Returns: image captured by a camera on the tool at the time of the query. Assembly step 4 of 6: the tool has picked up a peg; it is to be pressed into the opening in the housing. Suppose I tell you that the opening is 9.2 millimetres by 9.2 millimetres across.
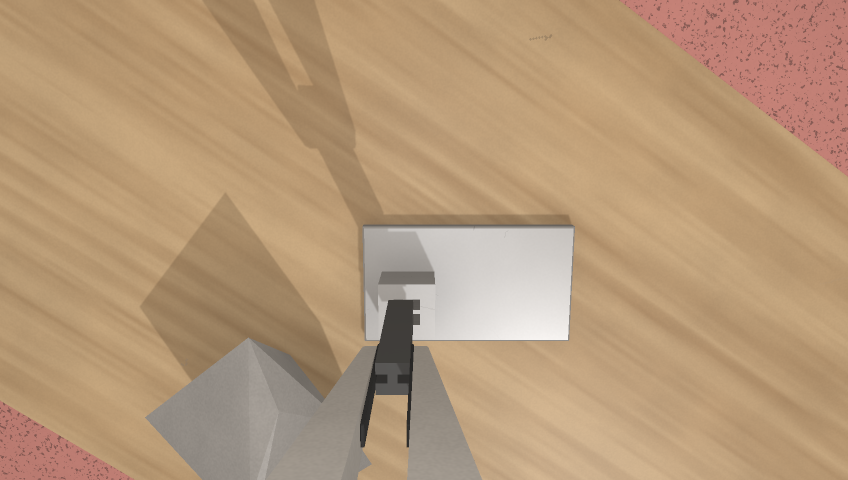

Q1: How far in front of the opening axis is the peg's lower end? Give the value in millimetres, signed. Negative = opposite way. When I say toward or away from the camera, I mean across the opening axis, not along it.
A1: 2.1

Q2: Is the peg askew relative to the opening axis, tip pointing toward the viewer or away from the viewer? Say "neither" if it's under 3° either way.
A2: neither

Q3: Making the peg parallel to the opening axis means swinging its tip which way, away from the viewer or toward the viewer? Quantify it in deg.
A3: 0°

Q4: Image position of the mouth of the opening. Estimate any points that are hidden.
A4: (406, 312)

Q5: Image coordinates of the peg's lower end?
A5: (400, 311)

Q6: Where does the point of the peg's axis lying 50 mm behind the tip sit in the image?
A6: (393, 373)

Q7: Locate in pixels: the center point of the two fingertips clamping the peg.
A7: (395, 352)

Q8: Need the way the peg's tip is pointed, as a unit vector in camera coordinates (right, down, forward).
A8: [0.00, -0.19, 0.98]

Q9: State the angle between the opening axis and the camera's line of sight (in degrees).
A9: 18°

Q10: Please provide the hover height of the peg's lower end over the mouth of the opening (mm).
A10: 7.1 mm

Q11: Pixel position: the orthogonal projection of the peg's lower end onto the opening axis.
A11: (406, 318)

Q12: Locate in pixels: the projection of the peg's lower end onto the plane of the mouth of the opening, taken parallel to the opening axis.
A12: (401, 305)

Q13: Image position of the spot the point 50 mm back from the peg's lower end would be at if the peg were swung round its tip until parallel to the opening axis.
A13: (393, 373)
